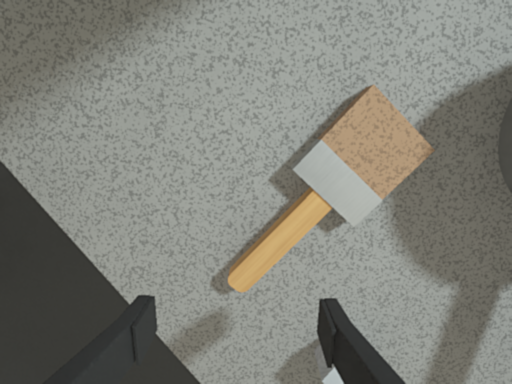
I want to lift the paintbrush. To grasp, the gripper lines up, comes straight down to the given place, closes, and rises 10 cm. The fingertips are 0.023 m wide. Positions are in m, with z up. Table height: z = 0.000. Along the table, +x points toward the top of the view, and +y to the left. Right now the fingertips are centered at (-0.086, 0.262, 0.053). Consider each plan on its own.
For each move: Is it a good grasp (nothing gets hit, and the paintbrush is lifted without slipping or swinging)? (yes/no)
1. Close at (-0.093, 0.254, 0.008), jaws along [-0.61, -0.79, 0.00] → yes
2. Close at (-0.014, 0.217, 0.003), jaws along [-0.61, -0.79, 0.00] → no
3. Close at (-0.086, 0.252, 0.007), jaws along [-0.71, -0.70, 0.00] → yes
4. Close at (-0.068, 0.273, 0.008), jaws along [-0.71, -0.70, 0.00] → yes
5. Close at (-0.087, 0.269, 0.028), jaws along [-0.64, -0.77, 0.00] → no
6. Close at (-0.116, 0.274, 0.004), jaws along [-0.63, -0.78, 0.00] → no
